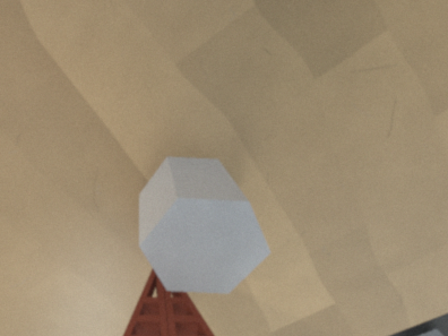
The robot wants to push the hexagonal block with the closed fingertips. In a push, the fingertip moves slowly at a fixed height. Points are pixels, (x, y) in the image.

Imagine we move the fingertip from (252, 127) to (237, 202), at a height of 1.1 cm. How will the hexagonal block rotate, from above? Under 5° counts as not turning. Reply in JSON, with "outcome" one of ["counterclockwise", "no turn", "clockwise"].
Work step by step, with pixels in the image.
In the image, it goes mostly down.
The center of mass is at (194, 218). Projected to the push's height, it's at (191, 208).
The push's line passes right of the center of mass.
Pushing down, right of the center of mass, turns it clockwise.
Answer: {"outcome": "clockwise"}
